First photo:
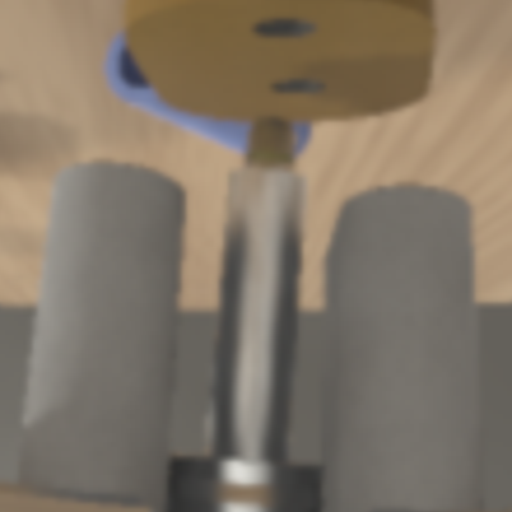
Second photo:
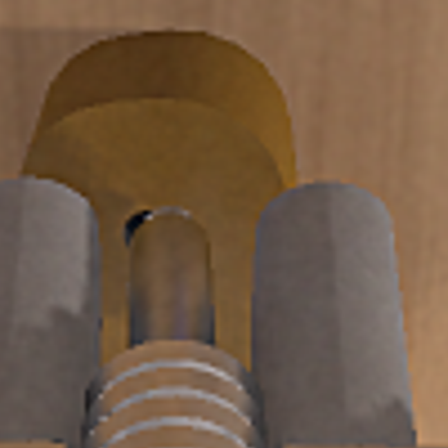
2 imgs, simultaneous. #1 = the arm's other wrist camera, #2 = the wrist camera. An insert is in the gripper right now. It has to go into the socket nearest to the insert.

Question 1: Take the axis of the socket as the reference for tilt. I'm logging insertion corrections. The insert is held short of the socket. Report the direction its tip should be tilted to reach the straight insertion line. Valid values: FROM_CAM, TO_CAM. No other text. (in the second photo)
TO_CAM

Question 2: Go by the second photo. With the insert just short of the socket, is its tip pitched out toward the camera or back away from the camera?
Back away from the camera

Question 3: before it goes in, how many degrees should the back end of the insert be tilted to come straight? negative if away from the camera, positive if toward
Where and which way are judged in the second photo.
-2°

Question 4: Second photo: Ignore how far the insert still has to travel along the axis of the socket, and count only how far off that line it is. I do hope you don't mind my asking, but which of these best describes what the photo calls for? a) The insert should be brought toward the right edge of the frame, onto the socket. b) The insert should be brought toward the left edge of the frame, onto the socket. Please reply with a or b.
b

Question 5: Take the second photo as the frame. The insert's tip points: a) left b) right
a

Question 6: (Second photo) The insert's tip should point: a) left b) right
b

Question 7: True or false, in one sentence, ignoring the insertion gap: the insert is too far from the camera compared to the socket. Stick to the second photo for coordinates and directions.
False, it is not too far from the camera.

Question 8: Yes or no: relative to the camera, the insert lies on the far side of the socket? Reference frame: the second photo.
No

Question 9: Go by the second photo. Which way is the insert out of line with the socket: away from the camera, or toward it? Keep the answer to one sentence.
It is out of line toward the camera.
